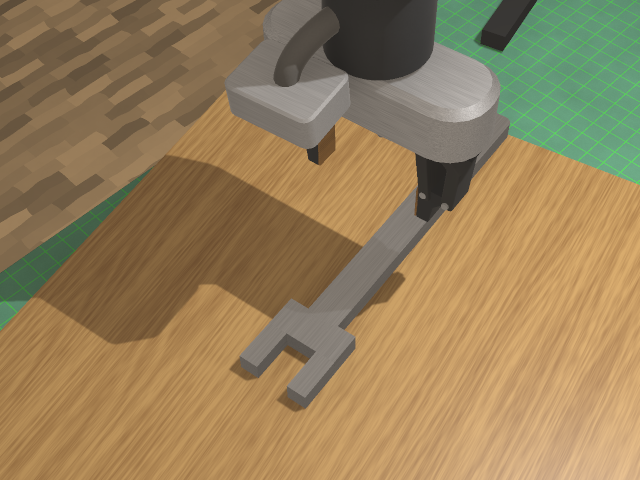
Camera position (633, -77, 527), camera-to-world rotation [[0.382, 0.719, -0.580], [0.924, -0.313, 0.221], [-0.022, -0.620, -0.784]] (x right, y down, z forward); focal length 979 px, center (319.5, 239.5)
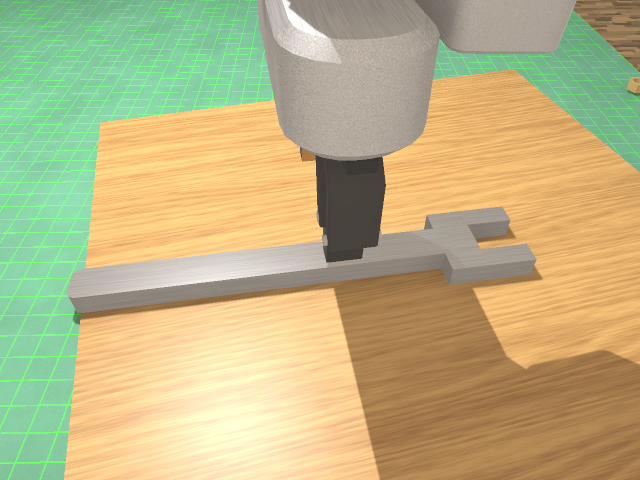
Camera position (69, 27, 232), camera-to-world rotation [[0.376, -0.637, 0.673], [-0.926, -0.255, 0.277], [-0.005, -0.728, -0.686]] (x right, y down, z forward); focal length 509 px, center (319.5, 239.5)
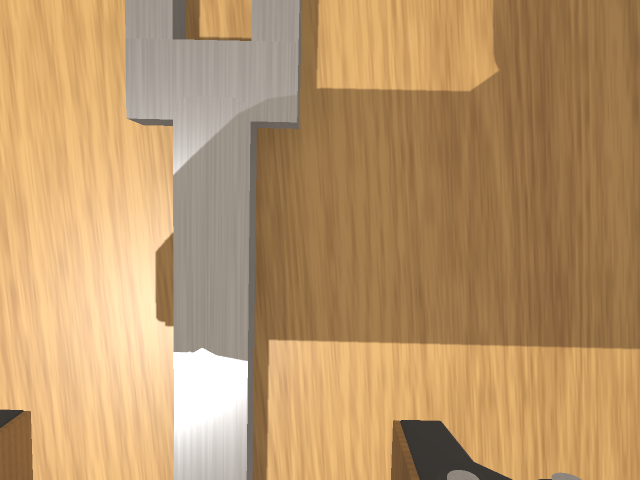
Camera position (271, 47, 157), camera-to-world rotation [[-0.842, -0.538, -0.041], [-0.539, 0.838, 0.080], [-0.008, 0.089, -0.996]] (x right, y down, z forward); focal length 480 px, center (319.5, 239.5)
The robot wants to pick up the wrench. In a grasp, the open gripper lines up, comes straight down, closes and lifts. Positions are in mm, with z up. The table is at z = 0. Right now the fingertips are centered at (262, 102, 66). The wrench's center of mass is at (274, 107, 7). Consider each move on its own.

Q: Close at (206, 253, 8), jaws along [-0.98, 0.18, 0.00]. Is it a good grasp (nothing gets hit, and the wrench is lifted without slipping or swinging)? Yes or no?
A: No

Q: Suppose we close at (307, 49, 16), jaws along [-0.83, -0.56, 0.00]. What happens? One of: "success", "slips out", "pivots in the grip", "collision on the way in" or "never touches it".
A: never touches it

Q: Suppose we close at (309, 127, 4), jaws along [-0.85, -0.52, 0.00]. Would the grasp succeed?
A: No

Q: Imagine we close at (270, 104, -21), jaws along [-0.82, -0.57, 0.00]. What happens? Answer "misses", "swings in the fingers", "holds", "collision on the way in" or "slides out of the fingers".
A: collision on the way in

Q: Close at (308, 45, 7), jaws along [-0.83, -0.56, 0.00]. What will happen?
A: It swings in the fingers, since they grip too far from its center of mass.

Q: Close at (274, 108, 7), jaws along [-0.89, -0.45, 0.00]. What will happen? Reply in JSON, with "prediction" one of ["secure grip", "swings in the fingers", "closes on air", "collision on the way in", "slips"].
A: {"prediction": "secure grip"}

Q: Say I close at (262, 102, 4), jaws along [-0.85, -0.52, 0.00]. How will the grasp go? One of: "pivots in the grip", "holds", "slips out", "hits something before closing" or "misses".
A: holds
